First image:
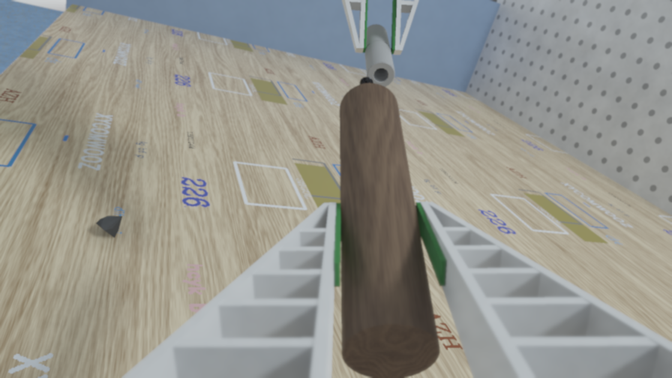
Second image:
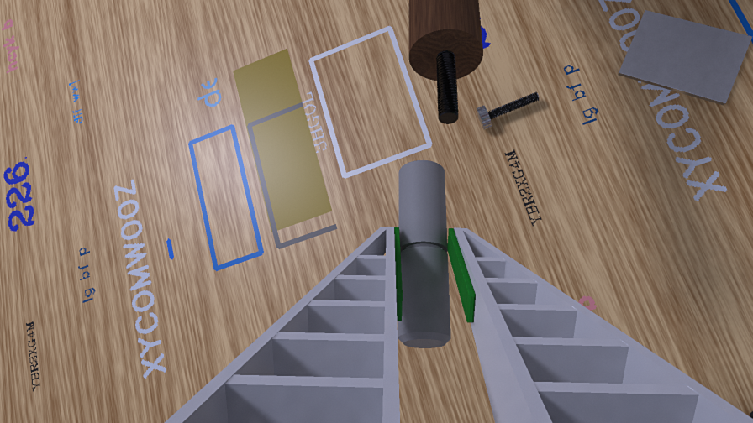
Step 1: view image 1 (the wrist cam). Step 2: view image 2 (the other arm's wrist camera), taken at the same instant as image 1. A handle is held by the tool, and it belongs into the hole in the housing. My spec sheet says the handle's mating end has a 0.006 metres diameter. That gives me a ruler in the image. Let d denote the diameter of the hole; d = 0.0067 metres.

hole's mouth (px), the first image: (381, 75)
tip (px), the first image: (366, 82)
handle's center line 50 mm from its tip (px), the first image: (372, 148)
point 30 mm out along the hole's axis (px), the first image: (385, 107)
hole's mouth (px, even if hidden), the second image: (421, 171)
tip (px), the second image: (448, 118)
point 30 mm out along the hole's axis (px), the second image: (420, 87)
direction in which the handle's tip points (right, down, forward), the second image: [-0.02, 0.90, -0.44]
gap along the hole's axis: 15.7 mm
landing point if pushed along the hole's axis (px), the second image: (450, 165)
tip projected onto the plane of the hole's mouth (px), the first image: (364, 66)
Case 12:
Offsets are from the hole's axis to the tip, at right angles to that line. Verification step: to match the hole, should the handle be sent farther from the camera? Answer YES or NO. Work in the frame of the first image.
YES
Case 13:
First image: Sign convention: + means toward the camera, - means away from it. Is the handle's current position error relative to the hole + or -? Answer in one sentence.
The error is +.
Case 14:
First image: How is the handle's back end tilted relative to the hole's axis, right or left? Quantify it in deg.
0°
